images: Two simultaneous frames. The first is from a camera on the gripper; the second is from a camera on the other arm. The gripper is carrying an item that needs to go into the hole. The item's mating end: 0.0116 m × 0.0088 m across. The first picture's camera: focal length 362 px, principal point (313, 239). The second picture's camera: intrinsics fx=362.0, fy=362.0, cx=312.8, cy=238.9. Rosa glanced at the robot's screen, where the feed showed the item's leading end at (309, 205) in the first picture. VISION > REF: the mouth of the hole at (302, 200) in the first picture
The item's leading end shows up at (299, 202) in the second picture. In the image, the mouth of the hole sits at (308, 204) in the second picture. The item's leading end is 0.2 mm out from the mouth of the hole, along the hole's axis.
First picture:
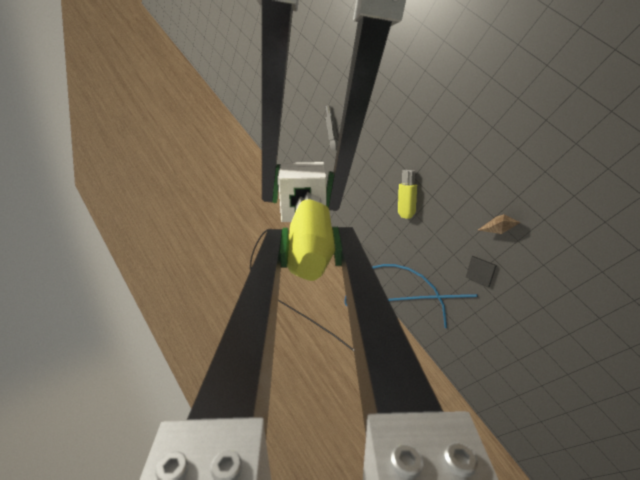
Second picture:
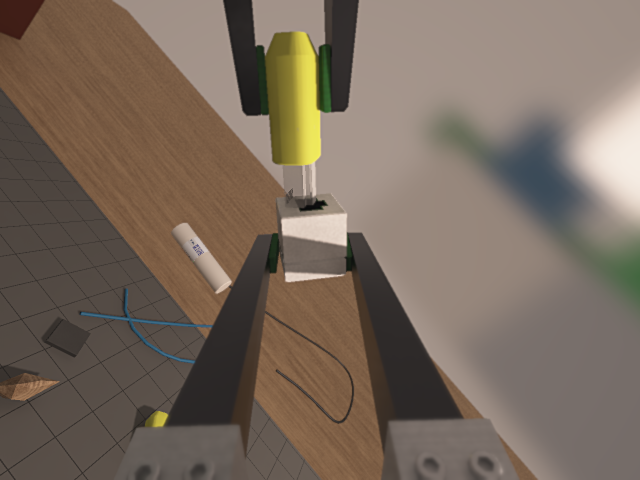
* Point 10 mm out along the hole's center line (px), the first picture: (302, 209)
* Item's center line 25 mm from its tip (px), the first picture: (310, 230)
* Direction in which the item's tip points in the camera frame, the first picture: [-0.02, -0.49, 0.87]
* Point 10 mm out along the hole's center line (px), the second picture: (307, 176)
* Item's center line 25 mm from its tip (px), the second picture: (295, 128)
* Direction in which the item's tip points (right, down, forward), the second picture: [0.03, 0.91, 0.41]
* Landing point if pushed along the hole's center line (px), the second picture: (299, 202)
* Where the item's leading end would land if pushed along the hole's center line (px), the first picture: (309, 205)
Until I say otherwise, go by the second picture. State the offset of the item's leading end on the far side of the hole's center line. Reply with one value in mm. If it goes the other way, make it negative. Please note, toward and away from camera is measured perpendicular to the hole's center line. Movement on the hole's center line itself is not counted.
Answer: +2.0
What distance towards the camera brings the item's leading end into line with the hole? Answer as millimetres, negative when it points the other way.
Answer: +2.0
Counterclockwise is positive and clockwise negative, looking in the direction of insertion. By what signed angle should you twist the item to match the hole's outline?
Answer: +24°
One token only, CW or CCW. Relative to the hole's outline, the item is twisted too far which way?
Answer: CW
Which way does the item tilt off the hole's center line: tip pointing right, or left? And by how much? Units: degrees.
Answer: 0 degrees
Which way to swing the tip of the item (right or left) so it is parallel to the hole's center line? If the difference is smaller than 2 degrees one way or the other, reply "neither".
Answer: neither
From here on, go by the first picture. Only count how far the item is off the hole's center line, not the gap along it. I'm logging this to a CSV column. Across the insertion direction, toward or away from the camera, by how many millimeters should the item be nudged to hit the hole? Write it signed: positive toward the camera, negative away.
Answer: 2.4
